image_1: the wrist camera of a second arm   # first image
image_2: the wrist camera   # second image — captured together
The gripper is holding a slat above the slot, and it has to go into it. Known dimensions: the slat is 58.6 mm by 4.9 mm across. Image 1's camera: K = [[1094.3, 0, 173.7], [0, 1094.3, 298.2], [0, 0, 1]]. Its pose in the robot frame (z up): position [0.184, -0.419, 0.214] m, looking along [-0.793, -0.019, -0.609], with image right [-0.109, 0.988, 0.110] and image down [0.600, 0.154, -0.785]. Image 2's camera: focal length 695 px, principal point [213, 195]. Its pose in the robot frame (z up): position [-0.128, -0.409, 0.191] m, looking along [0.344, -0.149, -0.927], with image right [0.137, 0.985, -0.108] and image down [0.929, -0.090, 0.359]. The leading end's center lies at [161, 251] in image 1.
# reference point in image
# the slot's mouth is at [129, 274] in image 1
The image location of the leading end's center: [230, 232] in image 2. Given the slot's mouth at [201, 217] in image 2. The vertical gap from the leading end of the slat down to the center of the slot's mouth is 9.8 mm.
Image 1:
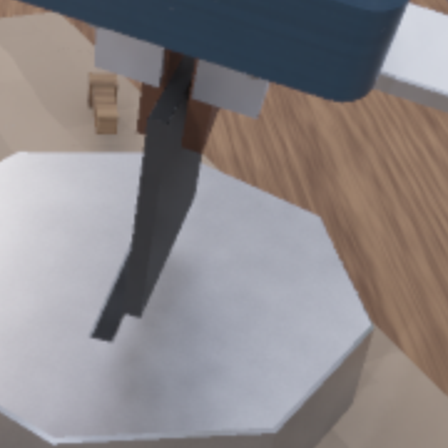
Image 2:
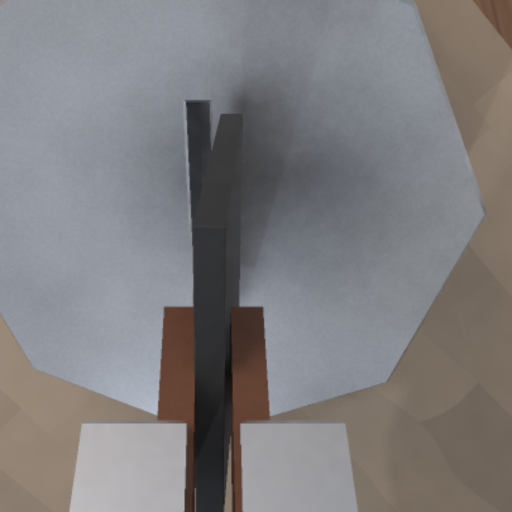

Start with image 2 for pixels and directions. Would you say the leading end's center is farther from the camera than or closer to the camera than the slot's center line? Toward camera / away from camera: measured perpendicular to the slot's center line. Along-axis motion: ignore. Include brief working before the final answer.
Image 2: leading end at [230, 232], slot at [201, 217]
Image 1: leading end at [161, 251], slot at [129, 274]
Let g be the gap along the axis, d the offset away from image 2's camera, and s the offset to the right in image 2
s ≈ 7.7 mm
In image 2 it looks 1.3 mm out along the axis: 0.41 g + 0.91 d - 0.05 s = 1.3
In image 1 it looks 7.2 mm out along the axis: 0.8 g - 0.54 d - 0.26 s = 7.2
Solving: g = 9.8 mm, d = -2.6 mm
=> closer
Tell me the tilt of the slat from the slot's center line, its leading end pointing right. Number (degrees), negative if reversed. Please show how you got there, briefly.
Leading end at [230, 232]
50 mm back along its center line: [213, 359]
If it were straight, that would be at [205, 350]
The difference has a component of 9.8 px right
At about 5.81 px/mm, that's 9.8 / 5.81 = 1.7 mm
Its tail end leans asin(1.7 / 50) = 2° that way, so its leading end points left
=> -2
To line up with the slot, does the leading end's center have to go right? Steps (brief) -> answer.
Leading end at [230, 232], slot at [201, 217]
Gap along the axis ≈ 9.8 mm
Pushed straight in, it lands at [233, 216]
Its miss has a component of 30.6 px right
Scale that way ≈ 3.96 px/mm
Offset = 30.6 / 3.96 = 7.7 mm
=> no
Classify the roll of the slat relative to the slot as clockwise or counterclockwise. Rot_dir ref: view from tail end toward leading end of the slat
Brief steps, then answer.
Across its leading end, its midline runs from [220, 231] to [240, 232]
Matched to the slot, that would run from [220, 232] to [240, 232]
So it's rolled about 2° clockwise
=> clockwise
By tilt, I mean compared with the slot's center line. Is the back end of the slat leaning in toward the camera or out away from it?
away
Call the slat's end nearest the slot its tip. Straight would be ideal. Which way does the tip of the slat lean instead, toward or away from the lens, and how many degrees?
Toward the lens, 2°
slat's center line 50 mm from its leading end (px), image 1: [185, 92]
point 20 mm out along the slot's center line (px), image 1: [135, 215]
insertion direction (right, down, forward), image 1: [-0.11, 0.79, 0.61]
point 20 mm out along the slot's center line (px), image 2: [191, 251]
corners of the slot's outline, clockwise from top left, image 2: [185, 102], [209, 102], [216, 319], [195, 318]
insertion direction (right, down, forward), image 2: [0.11, -0.36, 0.93]
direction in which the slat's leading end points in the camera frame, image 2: [0.08, -0.39, 0.92]
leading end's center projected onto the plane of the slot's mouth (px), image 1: [157, 279]
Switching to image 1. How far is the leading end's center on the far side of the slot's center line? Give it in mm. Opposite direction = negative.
-1.0
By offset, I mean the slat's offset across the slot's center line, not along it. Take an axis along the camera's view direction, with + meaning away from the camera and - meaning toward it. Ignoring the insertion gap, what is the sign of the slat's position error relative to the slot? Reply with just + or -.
-
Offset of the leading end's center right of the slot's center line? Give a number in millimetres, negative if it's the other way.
8.1
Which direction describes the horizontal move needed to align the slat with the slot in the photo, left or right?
Left
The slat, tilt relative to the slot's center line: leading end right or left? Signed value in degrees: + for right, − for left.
-1
